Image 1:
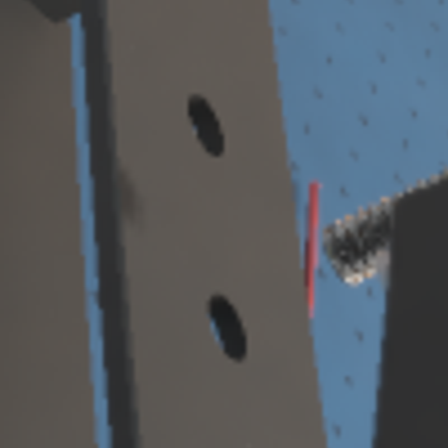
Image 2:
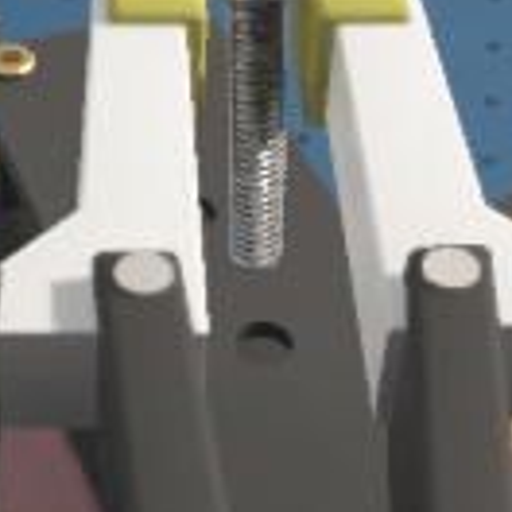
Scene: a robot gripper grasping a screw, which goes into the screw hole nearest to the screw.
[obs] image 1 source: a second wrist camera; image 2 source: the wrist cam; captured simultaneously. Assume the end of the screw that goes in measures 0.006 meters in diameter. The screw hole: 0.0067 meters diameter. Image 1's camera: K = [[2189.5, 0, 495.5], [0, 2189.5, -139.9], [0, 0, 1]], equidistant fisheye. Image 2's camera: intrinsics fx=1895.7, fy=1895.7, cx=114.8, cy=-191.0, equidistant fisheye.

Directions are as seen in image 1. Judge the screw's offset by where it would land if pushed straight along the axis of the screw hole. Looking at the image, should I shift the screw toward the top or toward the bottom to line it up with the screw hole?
Shift it toward the bottom of the image.

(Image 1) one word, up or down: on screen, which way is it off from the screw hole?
up

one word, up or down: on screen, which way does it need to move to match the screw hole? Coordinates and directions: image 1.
down
